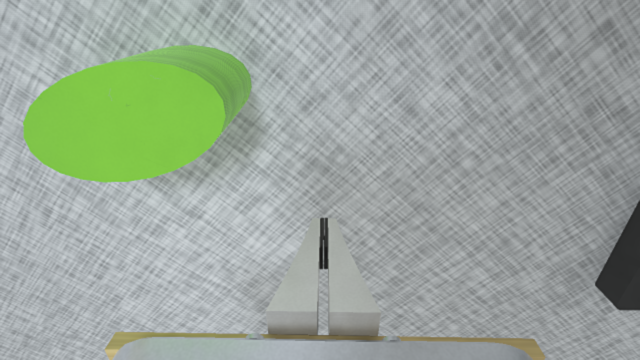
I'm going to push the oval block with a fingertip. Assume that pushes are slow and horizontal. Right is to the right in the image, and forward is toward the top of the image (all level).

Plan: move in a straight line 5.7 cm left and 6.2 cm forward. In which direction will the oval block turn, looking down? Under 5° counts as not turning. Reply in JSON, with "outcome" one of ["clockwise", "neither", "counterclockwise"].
{"outcome": "counterclockwise"}

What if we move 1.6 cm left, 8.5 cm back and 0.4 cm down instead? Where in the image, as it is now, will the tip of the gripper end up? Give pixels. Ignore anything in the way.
(294, 343)

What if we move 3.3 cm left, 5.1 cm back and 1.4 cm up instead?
(253, 333)

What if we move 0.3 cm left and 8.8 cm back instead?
(317, 354)

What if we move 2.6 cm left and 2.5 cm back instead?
(269, 271)

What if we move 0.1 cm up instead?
(324, 229)

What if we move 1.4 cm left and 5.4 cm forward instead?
(285, 104)
